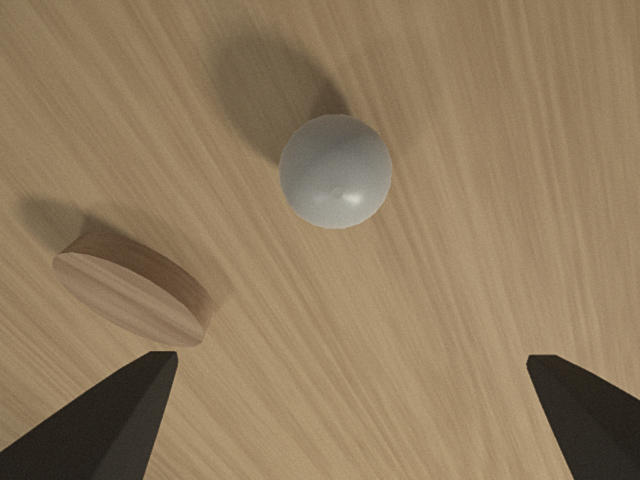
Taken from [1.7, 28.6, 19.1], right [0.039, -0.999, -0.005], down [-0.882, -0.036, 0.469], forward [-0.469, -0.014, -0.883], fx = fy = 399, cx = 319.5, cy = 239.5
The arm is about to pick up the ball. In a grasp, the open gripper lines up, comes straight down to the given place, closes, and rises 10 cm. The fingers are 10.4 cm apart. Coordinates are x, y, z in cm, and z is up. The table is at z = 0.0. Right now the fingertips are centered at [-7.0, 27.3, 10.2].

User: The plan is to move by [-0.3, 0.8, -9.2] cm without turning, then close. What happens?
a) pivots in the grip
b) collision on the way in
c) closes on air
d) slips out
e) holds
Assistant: c

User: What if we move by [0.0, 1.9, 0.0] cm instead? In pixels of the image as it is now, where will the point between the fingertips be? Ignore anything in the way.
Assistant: [287, 356]

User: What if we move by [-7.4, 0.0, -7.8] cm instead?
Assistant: [332, 354]
